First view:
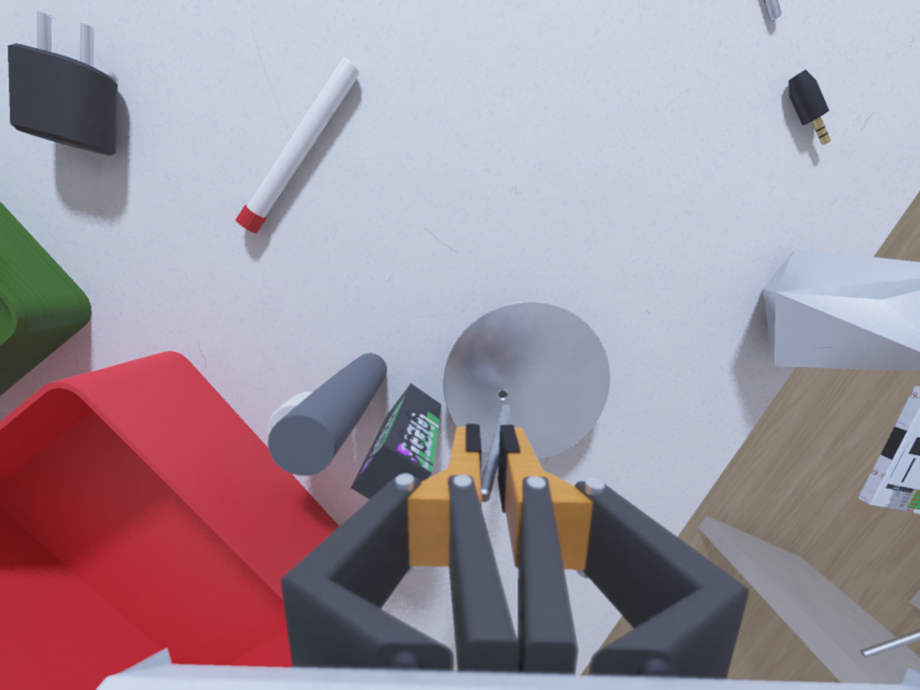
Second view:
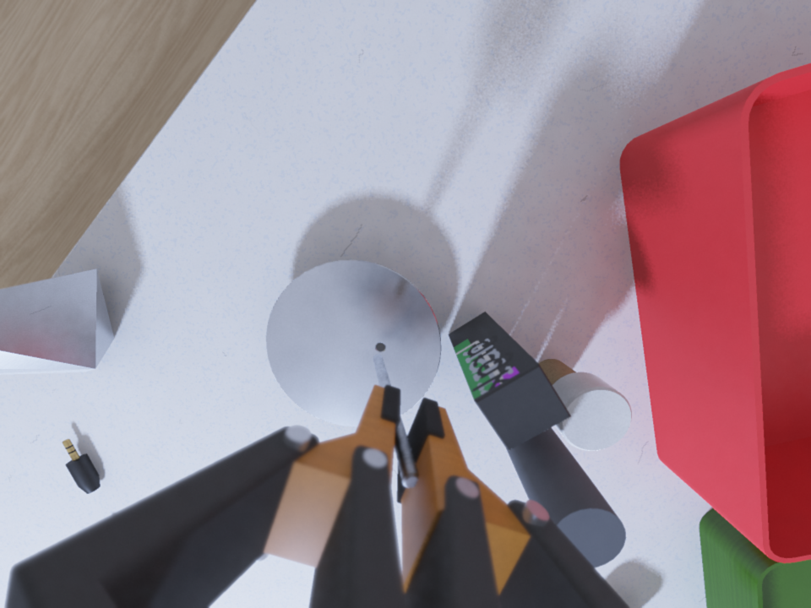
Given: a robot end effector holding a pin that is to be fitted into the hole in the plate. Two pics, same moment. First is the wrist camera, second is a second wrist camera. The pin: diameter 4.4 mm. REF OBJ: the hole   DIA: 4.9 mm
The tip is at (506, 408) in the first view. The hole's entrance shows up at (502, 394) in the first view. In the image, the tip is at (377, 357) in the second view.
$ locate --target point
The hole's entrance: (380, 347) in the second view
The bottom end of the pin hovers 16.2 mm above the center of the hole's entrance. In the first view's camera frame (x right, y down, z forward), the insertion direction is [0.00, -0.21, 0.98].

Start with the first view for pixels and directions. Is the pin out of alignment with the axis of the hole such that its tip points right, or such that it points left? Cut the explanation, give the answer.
Right

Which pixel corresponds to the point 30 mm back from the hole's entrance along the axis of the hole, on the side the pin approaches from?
(510, 418)

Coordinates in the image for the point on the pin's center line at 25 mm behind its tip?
(500, 431)

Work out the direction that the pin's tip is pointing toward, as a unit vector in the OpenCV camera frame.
[0.23, -0.22, 0.95]

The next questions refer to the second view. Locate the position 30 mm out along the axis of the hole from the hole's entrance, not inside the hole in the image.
(373, 372)

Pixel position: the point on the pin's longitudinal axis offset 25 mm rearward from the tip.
(385, 386)

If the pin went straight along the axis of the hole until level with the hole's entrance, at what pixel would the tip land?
(381, 345)

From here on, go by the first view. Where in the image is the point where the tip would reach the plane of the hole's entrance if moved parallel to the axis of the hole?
(502, 396)
